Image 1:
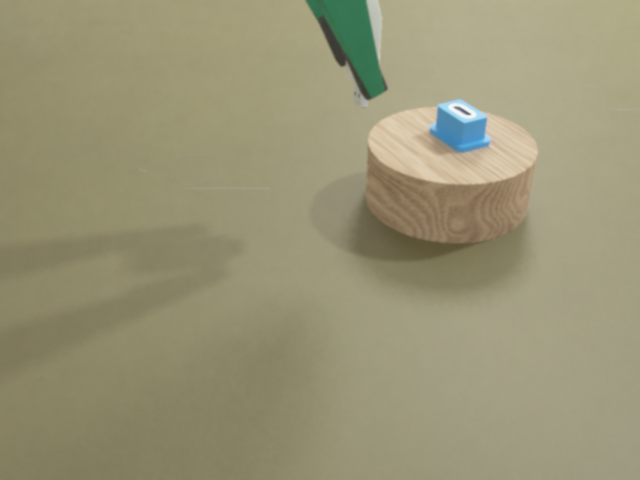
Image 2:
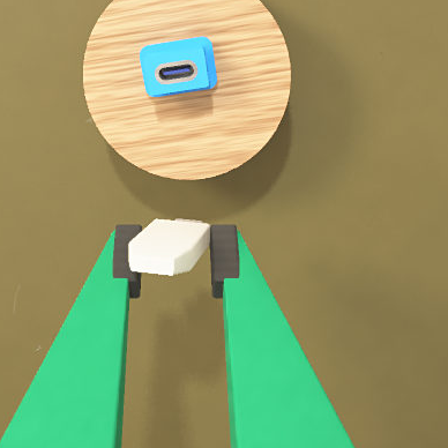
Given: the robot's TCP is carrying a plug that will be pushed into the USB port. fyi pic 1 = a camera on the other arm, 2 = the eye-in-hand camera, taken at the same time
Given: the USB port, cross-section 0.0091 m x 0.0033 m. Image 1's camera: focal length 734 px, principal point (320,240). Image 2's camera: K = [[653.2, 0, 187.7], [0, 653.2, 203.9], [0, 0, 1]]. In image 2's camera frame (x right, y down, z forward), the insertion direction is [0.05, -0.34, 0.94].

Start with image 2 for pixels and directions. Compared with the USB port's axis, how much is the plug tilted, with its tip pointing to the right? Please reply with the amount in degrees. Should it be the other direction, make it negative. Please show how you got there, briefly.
Tip at (189,223)
30 mm back along its center line: (155,261)
If it were straight, that would be at (182,274)
The difference has a component of 29.3 px to the left
At about 4.56 px/mm, that's 29.3 / 4.56 = 6.4 mm
Its rear end leans asin(6.4 / 30) = 12° that way, so its tip points to the right
Answer: 12

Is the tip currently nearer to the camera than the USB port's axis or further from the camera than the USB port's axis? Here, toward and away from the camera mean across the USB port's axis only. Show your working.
Image 2: tip at (189,223), USB port at (176,72)
Image 1: tip at (360,105), USB port at (462,110)
Let g be the gap along the axis, d the offset away from image 2's camera, and s the offset to the right in image 2
s ≈ 12.1 mm
In image 2 it looks 33.9 mm out along the axis: 0.16 g + 0.96 d - 0.21 s = 33.9
In image 1 it looks -0.8 mm out along the axis: 0.91 g - 0.12 d - 0.39 s = -0.8
Solving: g = 9.1 mm, d = 36.4 mm
Answer: Further

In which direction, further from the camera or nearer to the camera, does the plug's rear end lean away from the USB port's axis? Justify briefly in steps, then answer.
Tip at (189,223)
30 mm back along its center line: (155,261)
If it were straight, that would be at (182,274)
The difference has a component of 5.5 px nearer to the camera
At about 4.12 px/mm, that's 5.5 / 4.12 = 1.3 mm
Its rear end leans asin(1.3 / 30) = 2° that way, so its tip points further from the camera
Answer: Nearer

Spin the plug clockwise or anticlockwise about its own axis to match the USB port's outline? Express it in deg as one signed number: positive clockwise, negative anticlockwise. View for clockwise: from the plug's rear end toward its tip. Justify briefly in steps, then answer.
Across its tip, its midline runs from (174,222) to (204,225)
Matched to the USB port, that would run from (174,225) to (204,222)
So it's rolled about 10° clockwise
Answer: -10
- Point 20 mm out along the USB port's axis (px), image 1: (468,53)
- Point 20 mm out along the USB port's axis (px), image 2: (170,85)
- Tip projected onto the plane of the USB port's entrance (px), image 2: (190,211)
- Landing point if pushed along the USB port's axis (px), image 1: (359,131)

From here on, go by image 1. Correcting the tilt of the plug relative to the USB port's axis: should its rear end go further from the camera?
No

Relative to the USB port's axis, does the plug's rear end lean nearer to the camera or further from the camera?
Further

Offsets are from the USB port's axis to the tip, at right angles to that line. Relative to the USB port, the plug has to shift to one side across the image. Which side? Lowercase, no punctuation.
right

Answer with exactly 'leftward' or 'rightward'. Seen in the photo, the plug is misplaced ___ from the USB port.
leftward

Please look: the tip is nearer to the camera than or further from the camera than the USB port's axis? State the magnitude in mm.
Nearer, 20.0 mm

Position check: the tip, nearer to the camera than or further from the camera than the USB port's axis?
Nearer
